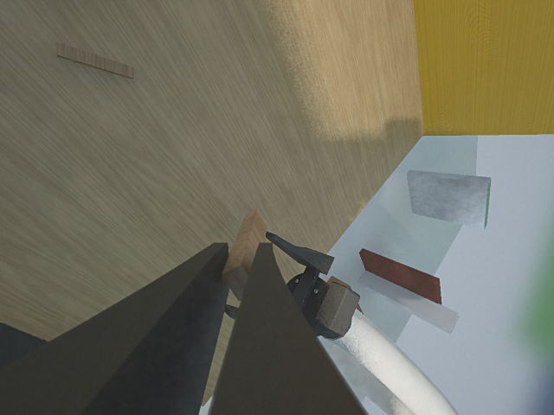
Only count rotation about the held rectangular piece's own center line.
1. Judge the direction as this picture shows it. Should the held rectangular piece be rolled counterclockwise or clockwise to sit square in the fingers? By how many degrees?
clockwise, 28.1 deg
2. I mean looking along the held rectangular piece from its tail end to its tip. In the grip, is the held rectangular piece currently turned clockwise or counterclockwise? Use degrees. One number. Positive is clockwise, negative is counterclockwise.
-28.1
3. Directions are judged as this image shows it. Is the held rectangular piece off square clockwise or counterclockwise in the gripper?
counterclockwise
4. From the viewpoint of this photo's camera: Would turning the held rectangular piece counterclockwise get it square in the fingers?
no
